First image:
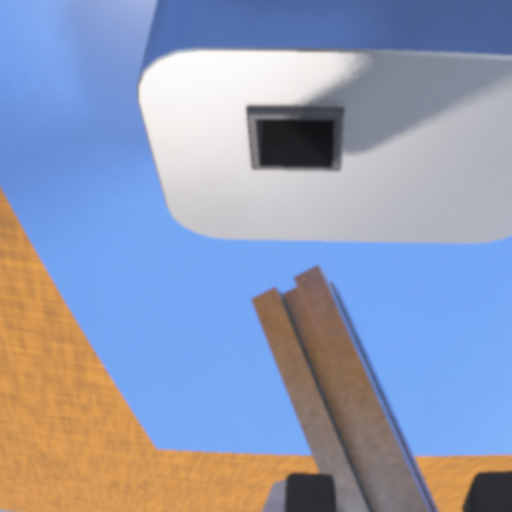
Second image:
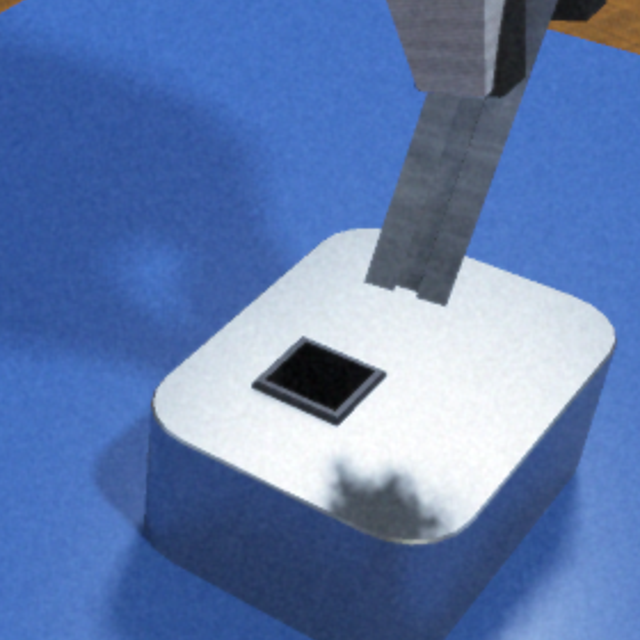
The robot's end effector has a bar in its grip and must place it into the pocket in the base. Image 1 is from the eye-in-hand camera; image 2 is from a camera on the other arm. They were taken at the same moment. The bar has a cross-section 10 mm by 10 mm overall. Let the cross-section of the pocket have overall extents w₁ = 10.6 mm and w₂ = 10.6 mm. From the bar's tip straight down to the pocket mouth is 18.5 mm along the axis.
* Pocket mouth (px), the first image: (295,144)
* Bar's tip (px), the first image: (296,294)
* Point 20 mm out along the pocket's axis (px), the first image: (290,270)
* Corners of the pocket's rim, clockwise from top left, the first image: (255,118), (334,120), (332,167), (259,166)
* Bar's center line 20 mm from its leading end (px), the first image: (352,426)
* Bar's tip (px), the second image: (407,285)
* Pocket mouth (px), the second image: (320,375)
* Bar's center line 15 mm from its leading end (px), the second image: (448,167)
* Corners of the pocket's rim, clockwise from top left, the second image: (264,379), (305,341), (375,370), (334,411)
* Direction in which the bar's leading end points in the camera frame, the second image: [-0.21, 0.90, 0.39]
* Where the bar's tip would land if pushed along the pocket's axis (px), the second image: (385,400)
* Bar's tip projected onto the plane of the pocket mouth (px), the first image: (300,183)
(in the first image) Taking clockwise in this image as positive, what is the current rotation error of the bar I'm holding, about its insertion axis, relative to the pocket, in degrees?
-19°
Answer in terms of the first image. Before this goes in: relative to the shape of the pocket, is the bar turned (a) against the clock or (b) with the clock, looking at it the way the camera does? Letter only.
a
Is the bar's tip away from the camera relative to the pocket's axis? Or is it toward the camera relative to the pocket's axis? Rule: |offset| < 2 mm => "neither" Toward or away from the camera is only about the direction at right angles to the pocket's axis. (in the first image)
Away
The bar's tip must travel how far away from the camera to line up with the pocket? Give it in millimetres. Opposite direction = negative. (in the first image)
-9
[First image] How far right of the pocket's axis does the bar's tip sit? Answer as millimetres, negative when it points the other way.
1
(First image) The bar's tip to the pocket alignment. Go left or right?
Left
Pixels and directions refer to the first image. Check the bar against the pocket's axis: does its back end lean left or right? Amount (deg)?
22 degrees right
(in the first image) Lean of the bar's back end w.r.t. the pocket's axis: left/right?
Right
